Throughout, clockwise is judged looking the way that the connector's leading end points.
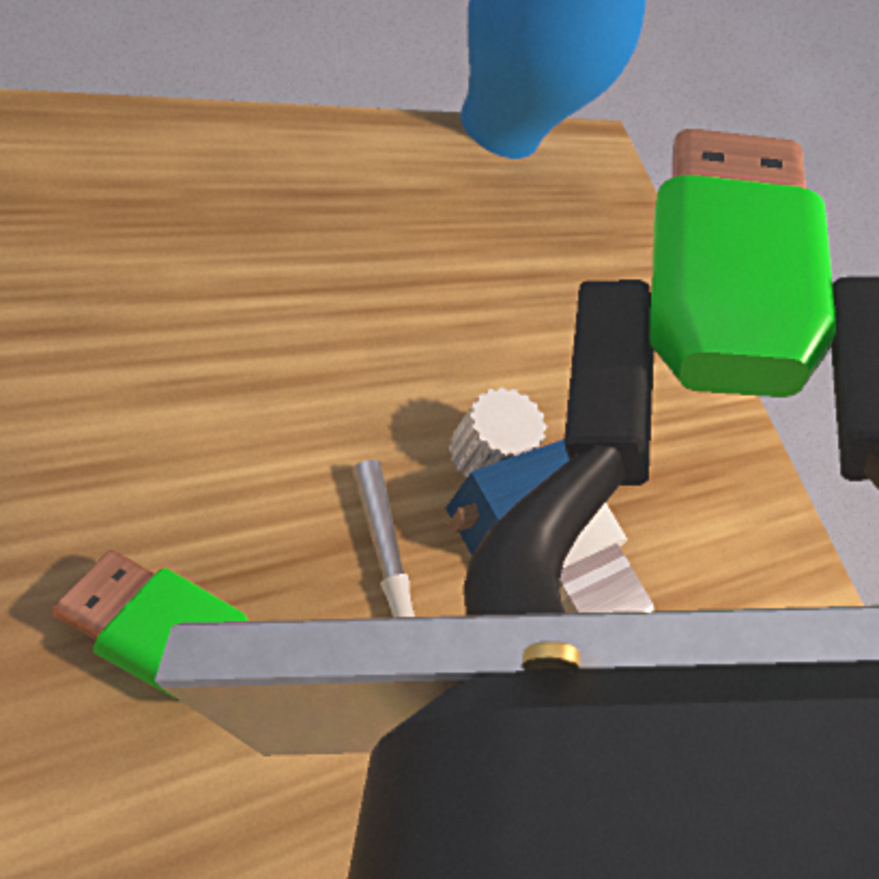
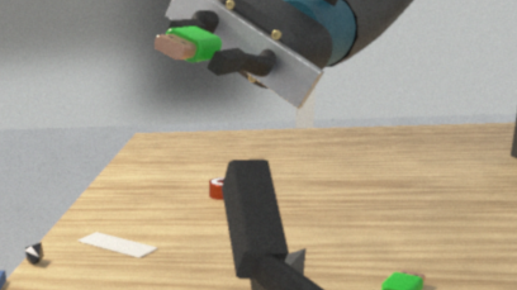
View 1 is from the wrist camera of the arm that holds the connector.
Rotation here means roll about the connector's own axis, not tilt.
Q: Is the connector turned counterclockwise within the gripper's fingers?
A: No

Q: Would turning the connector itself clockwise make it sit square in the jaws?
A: No
